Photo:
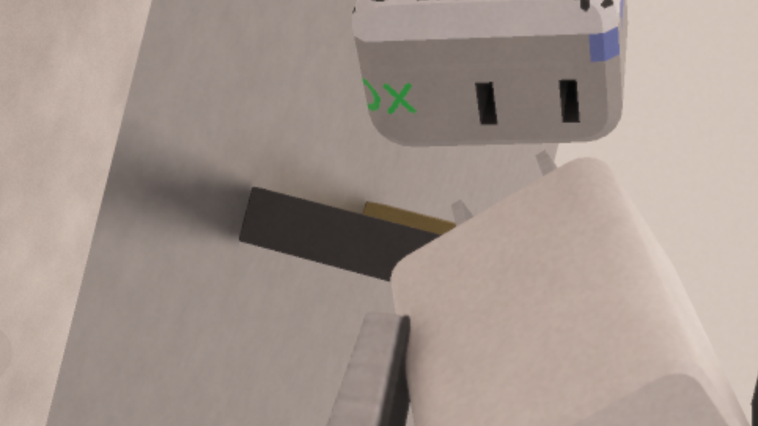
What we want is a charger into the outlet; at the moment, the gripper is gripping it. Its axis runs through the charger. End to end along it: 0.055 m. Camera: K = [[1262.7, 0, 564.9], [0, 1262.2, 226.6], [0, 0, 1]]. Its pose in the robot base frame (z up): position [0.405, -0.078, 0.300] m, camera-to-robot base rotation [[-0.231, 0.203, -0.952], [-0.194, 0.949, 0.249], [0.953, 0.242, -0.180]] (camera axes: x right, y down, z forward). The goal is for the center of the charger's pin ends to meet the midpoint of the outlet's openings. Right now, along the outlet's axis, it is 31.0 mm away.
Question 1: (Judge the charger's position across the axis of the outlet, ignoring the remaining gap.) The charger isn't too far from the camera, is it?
No, it isn't.
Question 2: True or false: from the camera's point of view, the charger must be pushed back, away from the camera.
True
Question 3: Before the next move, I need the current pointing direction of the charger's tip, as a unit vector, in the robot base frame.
[-0.83, -0.28, -0.48]
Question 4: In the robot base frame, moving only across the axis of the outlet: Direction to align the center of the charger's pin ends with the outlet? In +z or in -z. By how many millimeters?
-z, 0.1 mm
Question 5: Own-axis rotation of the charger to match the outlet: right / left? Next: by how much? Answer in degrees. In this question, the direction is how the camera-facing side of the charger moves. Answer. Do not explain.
Right, 24.0 degrees
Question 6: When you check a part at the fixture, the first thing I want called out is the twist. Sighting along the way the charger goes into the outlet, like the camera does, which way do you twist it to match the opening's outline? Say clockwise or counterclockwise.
clockwise
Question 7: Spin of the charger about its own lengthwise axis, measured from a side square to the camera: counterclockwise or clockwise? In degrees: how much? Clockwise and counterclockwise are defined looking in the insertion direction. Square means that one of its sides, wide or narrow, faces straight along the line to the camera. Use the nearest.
Counterclockwise, 14.9 degrees
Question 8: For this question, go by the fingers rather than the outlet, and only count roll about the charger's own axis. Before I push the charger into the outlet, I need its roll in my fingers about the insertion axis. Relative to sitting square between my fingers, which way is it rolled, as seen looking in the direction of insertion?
Counterclockwise
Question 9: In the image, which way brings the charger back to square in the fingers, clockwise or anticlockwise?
clockwise
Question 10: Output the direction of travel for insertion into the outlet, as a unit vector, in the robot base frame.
[-0.90, -0.36, -0.22]
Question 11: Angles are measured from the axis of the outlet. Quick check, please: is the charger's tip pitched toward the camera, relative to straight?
No
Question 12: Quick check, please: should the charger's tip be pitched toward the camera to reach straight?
Yes
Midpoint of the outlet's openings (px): [527, 102]
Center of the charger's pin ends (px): [509, 192]
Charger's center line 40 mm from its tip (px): [575, 396]
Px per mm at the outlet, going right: 6.6
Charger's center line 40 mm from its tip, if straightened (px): [469, 407]
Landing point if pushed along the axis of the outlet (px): [531, 76]
